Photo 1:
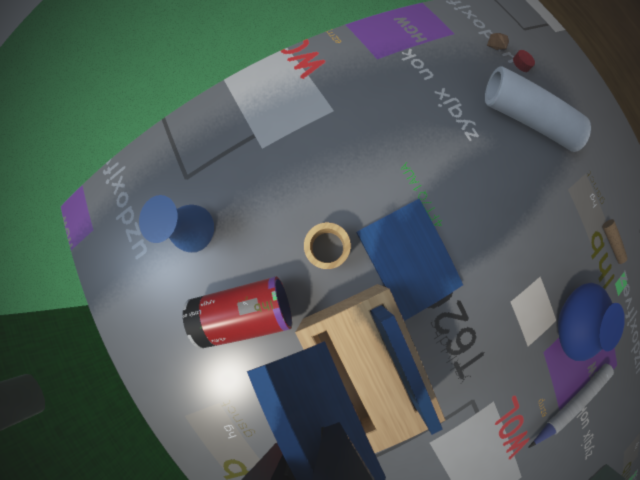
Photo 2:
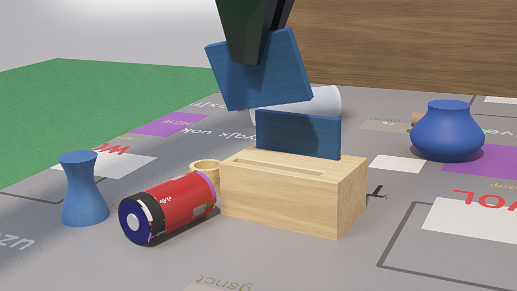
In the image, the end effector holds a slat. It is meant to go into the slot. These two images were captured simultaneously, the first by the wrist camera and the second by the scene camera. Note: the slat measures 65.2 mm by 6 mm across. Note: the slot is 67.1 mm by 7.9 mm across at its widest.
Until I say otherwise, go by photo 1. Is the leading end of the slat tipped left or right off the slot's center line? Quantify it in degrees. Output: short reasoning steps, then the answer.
Leading end at (350, 416)
30 mm back along its center line: (327, 450)
If it were straight, that would be at (354, 460)
The difference has a component of 26.6 px left
At about 3.31 px/mm, that's 26.6 / 3.31 = 8.0 mm
Its rear end leans asin(8.0 / 30) = 15° that way, so its leading end points right
Final answer: 15° right
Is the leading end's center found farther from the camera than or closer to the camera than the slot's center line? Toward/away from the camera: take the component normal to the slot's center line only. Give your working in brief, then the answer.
Photo 1: leading end at (350, 416), slot at (346, 387)
Photo 2: leading end at (269, 104), slot at (276, 166)
Let g be the gap along the axis, d the offset away from photo 1's camera, and s the offset to the right in photo 1
s ≈ 0.2 mm
In photo 1 it looks 12.2 mm out along the axis: 0.41 g + 0.91 d = 12.2
In photo 2 it looks 41.2 mm out along the axis: 0.94 g - 0.25 d + 0.24 s = 41.2
Solving: g = 42.3 mm, d = -5.6 mm
Final answer: Closer
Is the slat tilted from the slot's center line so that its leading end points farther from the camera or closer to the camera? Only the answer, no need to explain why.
Farther
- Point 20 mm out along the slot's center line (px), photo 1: (348, 403)
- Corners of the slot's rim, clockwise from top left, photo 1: (312, 336), (326, 330), (376, 429), (363, 435)
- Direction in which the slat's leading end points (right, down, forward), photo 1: [0.32, 0.19, 0.93]
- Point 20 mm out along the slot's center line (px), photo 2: (275, 138)
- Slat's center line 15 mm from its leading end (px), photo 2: (262, 84)
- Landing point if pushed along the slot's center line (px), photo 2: (270, 164)
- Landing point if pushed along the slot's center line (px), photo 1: (345, 378)
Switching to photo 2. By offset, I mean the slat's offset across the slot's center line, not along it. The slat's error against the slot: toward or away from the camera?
Away
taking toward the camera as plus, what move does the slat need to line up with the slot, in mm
+4.1 mm
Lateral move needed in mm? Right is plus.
3.6 mm
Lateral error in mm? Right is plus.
-3.6 mm
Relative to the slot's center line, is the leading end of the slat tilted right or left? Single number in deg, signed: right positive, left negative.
17
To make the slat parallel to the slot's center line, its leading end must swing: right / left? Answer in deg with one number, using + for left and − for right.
17
